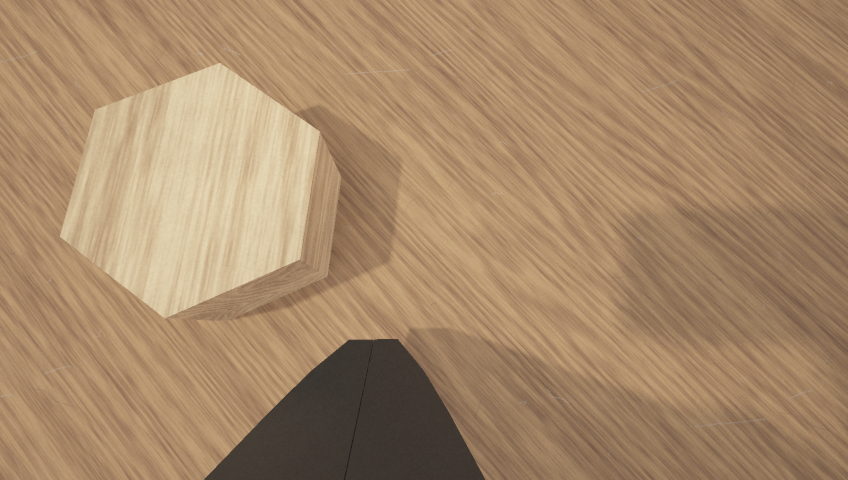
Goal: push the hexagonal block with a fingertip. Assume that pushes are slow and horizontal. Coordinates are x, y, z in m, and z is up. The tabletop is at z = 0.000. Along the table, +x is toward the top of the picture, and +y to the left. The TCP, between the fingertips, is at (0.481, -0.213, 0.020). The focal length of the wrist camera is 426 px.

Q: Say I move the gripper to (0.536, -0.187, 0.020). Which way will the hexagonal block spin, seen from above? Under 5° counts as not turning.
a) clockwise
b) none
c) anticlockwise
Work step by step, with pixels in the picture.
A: The push goes from (374, 358) to (286, 157).
In the picture, it goes mostly up.
The center of mass is at (223, 201). Projected to the push's height, it's at (218, 198).
The push's line passes right of the center of mass.
Pushing up, right of the center of mass, turns it counterclockwise.
Answer: c

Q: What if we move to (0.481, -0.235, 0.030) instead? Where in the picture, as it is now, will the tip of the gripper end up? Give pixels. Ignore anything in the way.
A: (462, 360)

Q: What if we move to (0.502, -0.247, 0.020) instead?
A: (501, 276)
